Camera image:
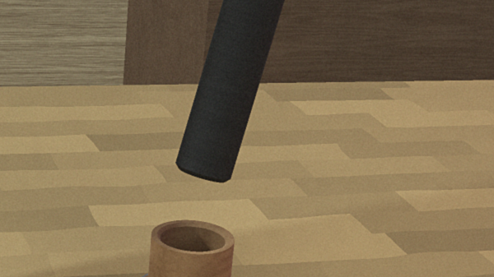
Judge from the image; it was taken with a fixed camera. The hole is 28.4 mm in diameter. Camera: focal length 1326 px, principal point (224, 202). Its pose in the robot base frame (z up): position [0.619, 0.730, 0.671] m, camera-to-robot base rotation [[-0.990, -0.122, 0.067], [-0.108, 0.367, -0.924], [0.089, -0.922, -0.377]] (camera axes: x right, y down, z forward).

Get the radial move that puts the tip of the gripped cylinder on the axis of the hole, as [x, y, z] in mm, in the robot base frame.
[2.1, -6.7, 0.0]

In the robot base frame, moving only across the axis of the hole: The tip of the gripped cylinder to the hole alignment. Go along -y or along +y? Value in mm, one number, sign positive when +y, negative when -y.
-7

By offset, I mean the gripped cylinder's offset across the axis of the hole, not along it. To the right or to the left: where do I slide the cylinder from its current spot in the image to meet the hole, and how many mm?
To the left, 1 mm

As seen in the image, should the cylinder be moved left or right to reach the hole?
Left

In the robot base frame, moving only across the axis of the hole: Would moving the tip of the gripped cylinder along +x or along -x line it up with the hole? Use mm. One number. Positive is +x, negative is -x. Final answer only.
2

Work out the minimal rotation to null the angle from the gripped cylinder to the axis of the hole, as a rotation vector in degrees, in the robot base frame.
[-13, 10, 0]

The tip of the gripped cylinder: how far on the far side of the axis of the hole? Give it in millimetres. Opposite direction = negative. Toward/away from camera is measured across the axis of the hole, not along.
-7

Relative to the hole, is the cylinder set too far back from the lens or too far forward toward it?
Too far forward toward the lens, 7 mm.

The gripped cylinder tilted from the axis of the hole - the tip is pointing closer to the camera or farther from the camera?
Closer

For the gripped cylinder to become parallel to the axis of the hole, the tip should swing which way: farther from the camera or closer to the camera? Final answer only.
Farther

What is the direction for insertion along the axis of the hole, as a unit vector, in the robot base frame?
[0.00, 0.00, -1.00]
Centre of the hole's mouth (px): (192, 236)
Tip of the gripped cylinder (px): (201, 175)
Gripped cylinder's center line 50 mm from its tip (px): (236, 60)
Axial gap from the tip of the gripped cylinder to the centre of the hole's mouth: 31 mm
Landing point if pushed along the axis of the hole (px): (195, 243)
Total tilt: 16.9°
